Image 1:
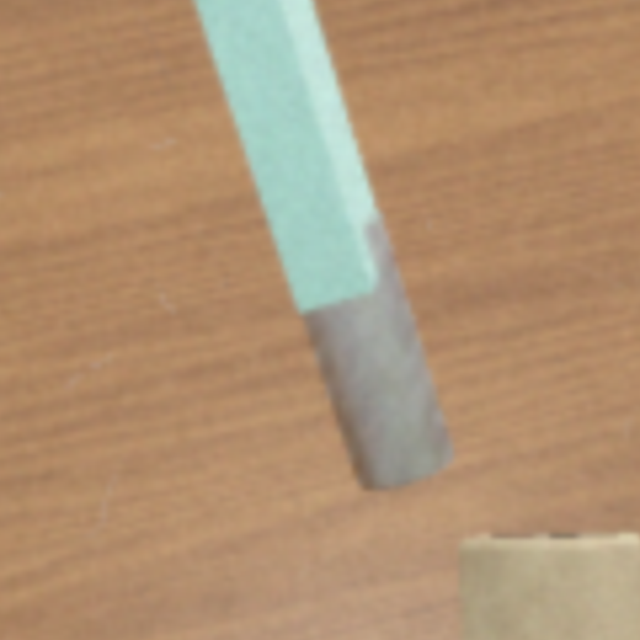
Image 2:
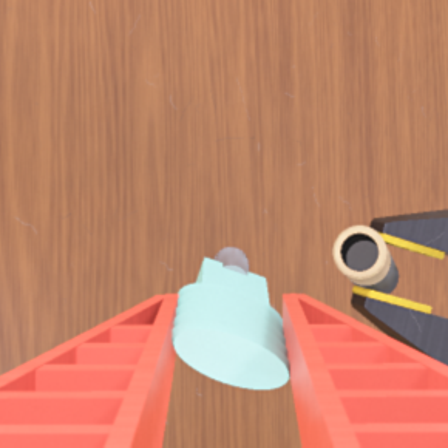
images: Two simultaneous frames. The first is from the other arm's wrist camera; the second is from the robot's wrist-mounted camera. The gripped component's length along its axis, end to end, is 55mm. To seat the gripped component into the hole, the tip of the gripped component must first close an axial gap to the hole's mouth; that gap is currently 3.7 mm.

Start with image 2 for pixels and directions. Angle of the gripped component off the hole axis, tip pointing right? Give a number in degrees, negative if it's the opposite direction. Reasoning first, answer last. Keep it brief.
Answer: Tip at (230, 263)
50 mm back along its center line: (231, 346)
If it were straight, that would be at (157, 226)
The difference has a component of 68.3 px right
At about 7.13 px/mm, that's 68.3 / 7.13 = 9.6 mm
Its tail end leans asin(9.6 / 50) = 11° that way, so its tip points left
=> -11
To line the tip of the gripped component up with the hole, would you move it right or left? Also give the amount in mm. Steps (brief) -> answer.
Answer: Tip at (230, 263), hole at (359, 252)
Gap along the axis ≈ 3.7 mm
Pushed straight in, it lands at (234, 265)
Its miss has a component of 124.9 px left
Scale that way ≈ 5.38 px/mm
Offset = 124.9 / 5.38 = 23.2 mm
=> 23.2 mm right
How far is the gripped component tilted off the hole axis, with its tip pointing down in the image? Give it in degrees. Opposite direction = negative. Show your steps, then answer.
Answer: Tip at (230, 263)
50 mm back along its center line: (231, 346)
If it were straight, that would be at (157, 226)
The difference has a component of 119.7 px down in the image
At about 7.46 px/mm, that's 119.7 / 7.46 = 16.0 mm
Its tail end leans asin(16.0 / 50) = 19° that way, so its tip points up in the image
=> -19
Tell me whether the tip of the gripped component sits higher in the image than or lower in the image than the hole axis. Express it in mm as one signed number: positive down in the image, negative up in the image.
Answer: 2.0
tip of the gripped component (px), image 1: (406, 471)
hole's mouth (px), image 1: (551, 536)
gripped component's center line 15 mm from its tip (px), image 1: (330, 234)
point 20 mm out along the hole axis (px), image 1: (541, 138)
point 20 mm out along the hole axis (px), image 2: (349, 238)
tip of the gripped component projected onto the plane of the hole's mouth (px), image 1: (409, 531)
